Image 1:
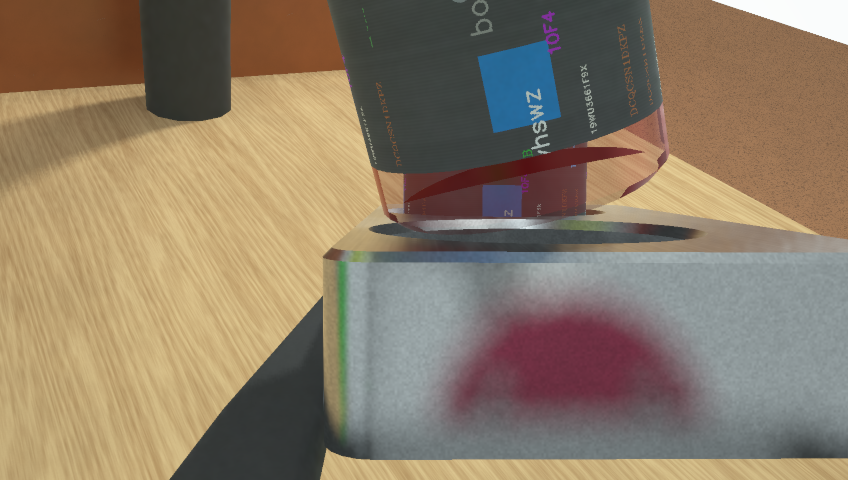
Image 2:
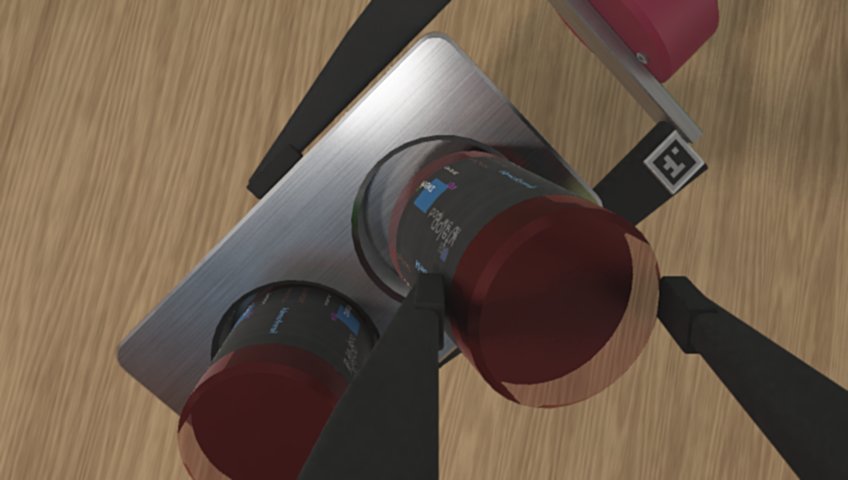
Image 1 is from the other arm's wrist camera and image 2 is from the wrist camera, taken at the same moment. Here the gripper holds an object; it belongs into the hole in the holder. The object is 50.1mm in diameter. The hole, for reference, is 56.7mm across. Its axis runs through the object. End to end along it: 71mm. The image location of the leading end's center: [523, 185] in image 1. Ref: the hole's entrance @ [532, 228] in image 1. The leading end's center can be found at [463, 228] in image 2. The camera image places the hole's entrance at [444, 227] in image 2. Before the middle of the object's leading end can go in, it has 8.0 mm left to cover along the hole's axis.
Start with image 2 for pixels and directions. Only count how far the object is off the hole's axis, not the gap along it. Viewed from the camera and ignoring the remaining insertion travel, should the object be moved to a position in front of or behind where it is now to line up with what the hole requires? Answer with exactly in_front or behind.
behind
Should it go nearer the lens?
No
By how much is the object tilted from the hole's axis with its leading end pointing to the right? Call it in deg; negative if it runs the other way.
-18.7
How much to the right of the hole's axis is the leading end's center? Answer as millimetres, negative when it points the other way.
6.1
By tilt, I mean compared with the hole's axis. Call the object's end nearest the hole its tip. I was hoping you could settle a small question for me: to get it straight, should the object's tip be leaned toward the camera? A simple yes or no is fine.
No
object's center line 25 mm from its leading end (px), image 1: [494, 43]
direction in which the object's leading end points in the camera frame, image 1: [0.23, 0.92, 0.30]
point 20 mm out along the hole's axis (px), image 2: [444, 245]
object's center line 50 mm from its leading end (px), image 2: [532, 283]
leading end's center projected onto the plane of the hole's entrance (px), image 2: [462, 221]
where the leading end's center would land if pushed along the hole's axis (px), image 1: [522, 231]
